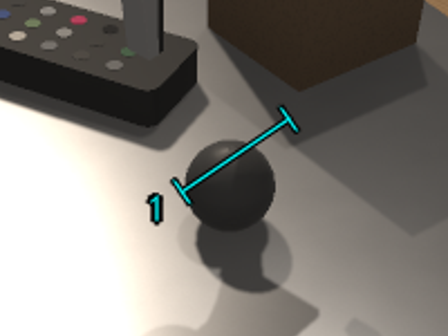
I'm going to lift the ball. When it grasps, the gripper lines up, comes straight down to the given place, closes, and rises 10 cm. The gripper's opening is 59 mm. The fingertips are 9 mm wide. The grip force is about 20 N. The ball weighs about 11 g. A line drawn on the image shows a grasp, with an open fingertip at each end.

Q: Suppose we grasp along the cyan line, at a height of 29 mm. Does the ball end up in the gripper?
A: No.
